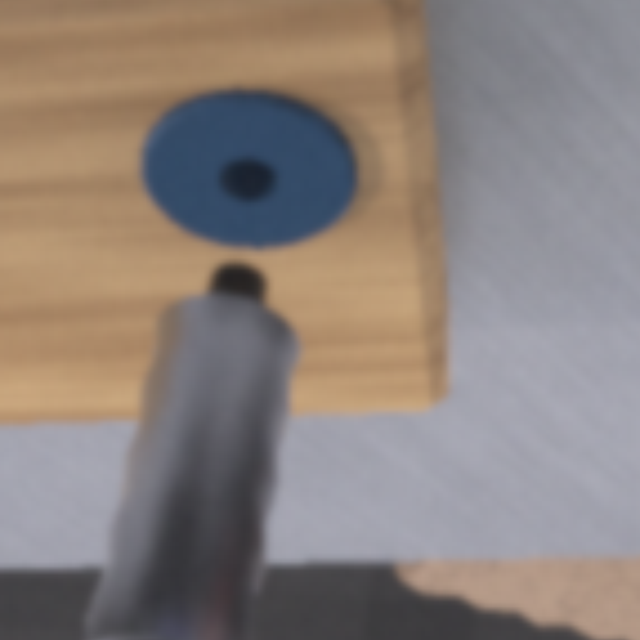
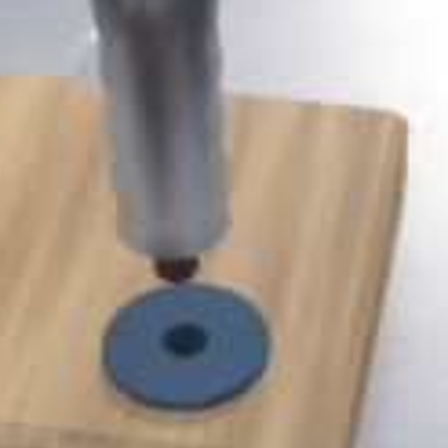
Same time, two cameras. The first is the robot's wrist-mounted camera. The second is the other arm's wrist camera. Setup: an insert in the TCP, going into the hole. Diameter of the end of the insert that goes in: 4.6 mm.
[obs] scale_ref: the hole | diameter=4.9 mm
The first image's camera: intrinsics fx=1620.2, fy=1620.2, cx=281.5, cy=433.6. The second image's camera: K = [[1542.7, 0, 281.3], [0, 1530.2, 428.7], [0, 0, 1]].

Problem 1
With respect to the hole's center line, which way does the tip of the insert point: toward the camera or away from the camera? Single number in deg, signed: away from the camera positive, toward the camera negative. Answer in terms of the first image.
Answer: -1

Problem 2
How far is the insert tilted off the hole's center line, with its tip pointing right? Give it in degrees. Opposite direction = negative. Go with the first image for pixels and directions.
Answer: 5

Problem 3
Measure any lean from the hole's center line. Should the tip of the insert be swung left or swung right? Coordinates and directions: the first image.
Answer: It should be swung left.
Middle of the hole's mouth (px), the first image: [248, 180]
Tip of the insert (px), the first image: [239, 280]
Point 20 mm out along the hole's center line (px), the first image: [230, 378]
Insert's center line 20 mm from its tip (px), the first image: [196, 498]
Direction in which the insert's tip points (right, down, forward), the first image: [0.14, -0.82, 0.56]
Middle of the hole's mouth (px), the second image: [185, 339]
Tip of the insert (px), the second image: [176, 268]
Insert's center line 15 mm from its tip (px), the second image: [166, 145]
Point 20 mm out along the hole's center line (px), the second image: [168, 198]
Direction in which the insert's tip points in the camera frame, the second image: [0.01, 0.69, 0.73]
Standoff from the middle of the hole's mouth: 10.5 mm
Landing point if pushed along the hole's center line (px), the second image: [185, 339]
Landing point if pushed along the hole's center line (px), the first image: [248, 180]

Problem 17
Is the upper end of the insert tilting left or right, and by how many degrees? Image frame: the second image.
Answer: Right, 2 degrees

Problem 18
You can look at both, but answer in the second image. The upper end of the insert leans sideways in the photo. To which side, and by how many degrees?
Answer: Right, 2°
